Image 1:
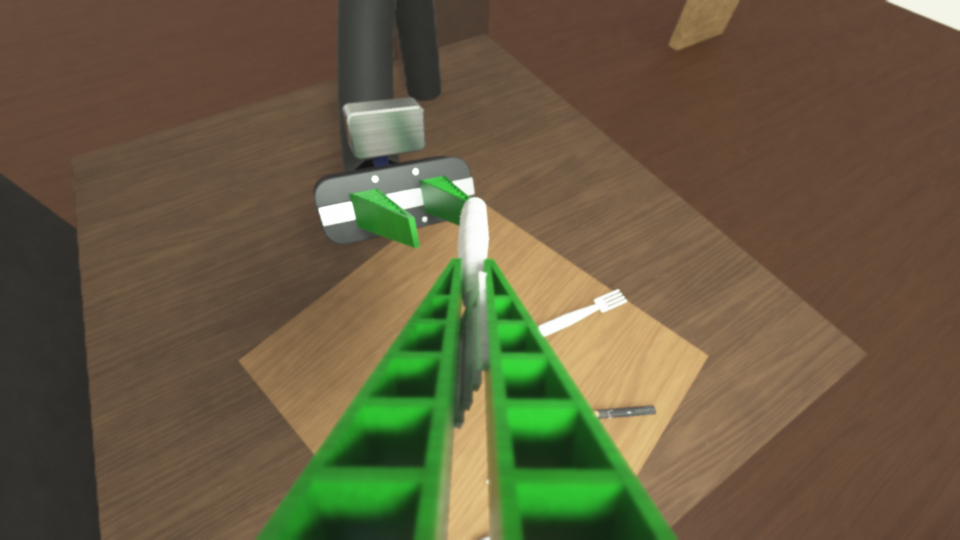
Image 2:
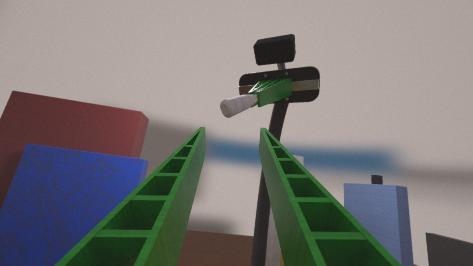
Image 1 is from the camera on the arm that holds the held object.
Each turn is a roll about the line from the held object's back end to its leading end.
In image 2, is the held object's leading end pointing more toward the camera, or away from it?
Toward

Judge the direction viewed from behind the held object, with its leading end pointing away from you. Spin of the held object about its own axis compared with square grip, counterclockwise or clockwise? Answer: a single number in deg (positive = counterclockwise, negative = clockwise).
-18.3

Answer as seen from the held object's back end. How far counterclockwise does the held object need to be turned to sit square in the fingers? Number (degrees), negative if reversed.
18.3
